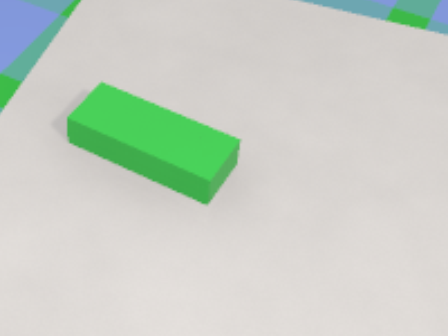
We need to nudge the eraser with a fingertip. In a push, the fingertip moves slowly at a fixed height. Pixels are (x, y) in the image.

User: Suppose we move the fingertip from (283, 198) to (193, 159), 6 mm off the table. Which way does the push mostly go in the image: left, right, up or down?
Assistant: left

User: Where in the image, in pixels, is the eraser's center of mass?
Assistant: (152, 141)

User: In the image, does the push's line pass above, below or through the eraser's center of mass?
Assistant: Through it

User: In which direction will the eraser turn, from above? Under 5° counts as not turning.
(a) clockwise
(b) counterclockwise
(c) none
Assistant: c
